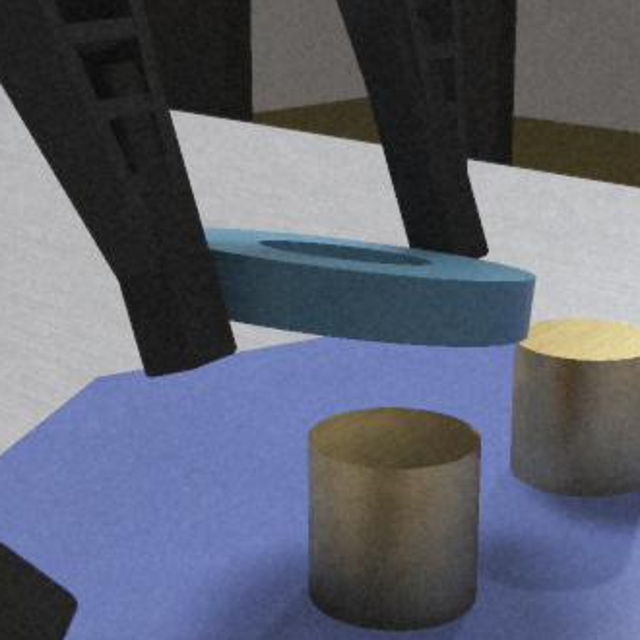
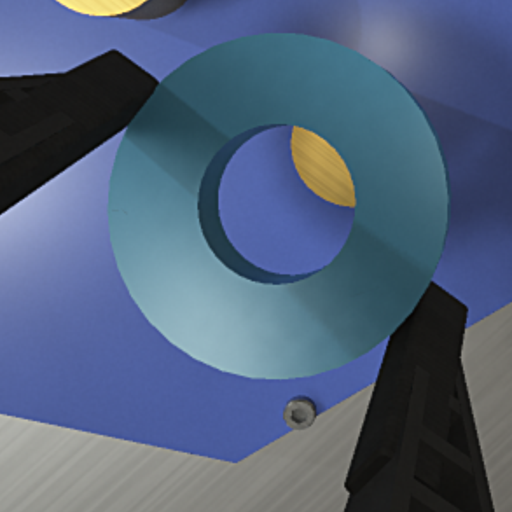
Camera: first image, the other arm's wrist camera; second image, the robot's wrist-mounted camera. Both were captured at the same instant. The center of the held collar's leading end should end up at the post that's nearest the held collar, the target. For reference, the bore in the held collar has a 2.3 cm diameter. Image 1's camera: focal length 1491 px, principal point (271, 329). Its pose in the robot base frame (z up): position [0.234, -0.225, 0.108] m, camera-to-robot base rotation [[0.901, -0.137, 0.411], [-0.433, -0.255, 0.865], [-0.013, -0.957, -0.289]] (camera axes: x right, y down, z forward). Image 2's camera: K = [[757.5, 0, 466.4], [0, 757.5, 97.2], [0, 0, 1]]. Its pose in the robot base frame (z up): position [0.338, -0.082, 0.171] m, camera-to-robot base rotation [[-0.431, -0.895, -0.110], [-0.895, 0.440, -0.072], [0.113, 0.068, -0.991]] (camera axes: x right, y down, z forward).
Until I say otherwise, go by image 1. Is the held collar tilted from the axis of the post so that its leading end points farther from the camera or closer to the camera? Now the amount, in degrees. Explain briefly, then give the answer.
Leading end at (338, 312)
10 mm back along its center line: (347, 236)
If it were straight, that would be at (338, 238)
The difference has a component of 2.9 px farther from the camera
At about 1.78 px/mm, that's 2.9 / 1.78 = 1.6 mm
Its tail end leans asin(1.6 / 10) = 9° that way, so its leading end points closer to the camera
Answer: 9 degrees closer
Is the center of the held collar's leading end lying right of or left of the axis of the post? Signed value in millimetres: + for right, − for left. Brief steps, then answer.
Leading end at (338, 312), post at (393, 436)
Gap along the axis ≈ 13.9 mm
Pushed straight on, it lands at (338, 411)
Its miss has a component of 55.6 px left
Scale that way ≈ 7.65 px/mm
Offset = 55.6 / 7.65 = 7.3 mm
Answer: -7.3
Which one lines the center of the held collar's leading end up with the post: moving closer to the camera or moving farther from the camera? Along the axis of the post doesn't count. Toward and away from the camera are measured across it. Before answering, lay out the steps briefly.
Leading end at (338, 312), post at (393, 436)
Gap along the axis ≈ 13.9 mm
Pushed straight on, it lands at (338, 411)
Its miss has a component of 24.2 px farther from the camera
Scale that way ≈ 2.67 px/mm
Offset = 24.2 / 2.67 = 9.1 mm
Answer: Closer
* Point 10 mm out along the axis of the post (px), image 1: (394, 362)
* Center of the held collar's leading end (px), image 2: (291, 199)
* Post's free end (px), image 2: (355, 144)
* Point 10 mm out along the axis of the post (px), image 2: (353, 152)
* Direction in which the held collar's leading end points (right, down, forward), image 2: [0.04, 0.06, 1.00]
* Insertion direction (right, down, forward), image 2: [-0.11, -0.07, 0.99]
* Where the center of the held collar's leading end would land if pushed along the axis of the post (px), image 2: (300, 183)
